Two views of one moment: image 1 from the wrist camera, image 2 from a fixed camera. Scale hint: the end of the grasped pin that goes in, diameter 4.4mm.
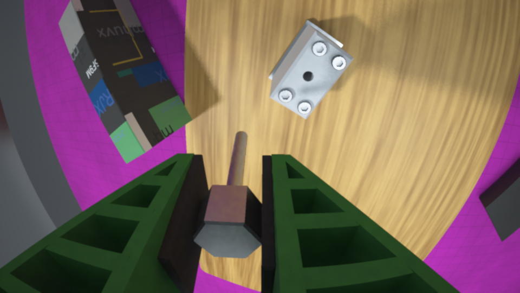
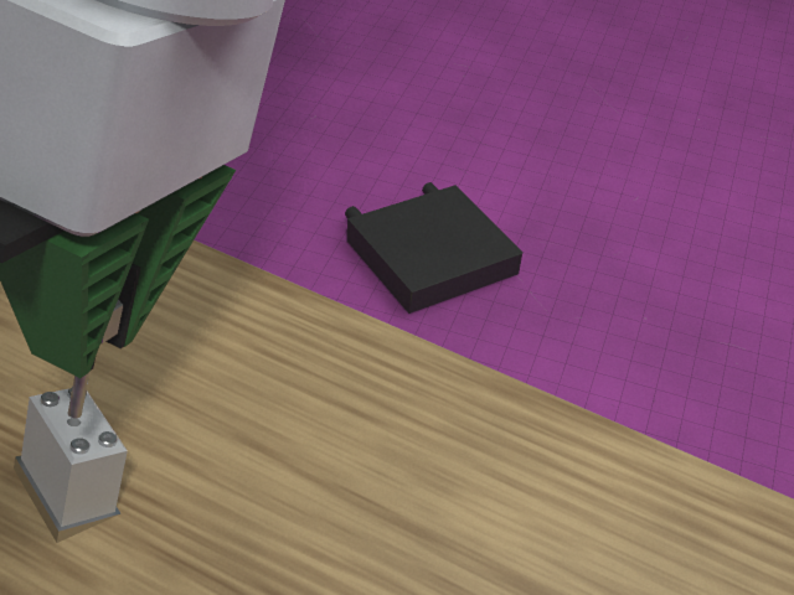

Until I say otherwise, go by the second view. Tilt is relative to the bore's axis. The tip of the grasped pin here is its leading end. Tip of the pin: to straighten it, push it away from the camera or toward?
Away
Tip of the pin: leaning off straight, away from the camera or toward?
Toward
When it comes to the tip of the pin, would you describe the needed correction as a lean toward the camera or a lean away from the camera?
Away
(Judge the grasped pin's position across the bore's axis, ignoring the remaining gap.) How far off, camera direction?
29 mm too close to the camera.
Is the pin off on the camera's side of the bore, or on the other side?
the camera's side
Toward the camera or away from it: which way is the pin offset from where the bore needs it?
Toward
